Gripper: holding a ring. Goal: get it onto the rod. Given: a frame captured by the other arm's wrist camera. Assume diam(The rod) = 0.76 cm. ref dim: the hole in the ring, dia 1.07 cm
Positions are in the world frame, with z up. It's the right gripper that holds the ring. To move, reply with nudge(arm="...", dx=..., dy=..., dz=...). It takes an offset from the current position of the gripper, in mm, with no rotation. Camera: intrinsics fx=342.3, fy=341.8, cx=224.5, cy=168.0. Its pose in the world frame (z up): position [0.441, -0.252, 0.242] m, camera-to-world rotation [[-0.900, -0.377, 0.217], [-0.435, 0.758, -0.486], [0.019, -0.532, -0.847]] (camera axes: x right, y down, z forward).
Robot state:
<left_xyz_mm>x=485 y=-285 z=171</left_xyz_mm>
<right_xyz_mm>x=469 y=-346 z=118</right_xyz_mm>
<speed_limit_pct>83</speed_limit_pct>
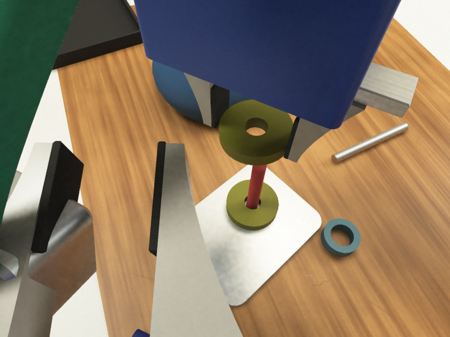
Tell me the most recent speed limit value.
83%
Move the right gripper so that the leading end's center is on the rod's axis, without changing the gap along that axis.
nudge(arm="right", dx=-4, dy=-3, dz=0)
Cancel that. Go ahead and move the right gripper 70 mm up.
nudge(arm="right", dx=0, dy=0, dz=70)
